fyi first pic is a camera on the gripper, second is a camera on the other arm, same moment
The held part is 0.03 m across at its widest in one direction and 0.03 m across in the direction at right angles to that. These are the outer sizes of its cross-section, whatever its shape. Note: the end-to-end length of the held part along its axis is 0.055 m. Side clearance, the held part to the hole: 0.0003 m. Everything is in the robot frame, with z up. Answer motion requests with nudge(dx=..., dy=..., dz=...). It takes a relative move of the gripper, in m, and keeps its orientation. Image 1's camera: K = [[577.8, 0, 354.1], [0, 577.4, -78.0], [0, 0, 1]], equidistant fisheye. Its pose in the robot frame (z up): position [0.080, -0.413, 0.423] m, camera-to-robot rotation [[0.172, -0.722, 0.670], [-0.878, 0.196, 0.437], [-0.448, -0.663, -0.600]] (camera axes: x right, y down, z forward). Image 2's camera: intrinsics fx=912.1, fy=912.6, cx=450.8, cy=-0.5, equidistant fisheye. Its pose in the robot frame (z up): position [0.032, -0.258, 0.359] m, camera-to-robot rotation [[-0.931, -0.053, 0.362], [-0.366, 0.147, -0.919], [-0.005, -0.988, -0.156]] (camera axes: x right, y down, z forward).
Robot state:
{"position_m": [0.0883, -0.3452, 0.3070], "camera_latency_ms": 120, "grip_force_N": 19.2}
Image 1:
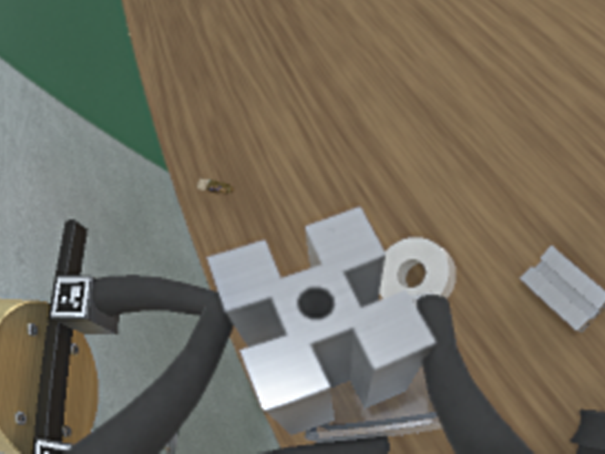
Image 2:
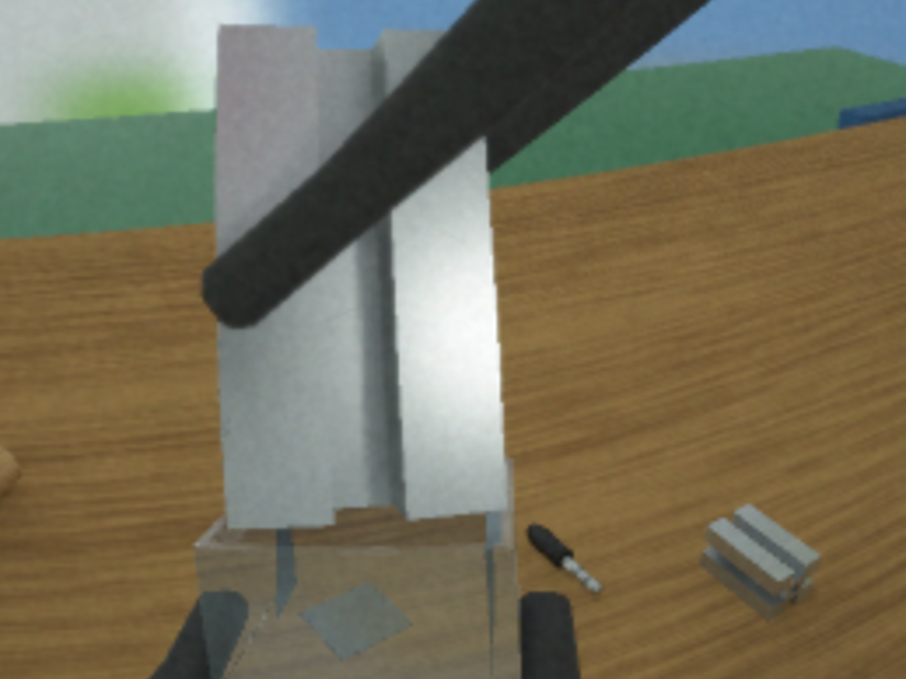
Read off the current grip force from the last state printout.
19.2 N

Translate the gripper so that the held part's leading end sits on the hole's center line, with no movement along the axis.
nudge(dx=0.0026, dy=-0.0103, dz=-0.0040)

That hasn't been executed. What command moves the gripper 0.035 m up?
nudge(dx=0.0000, dy=0.0000, dz=0.0350)
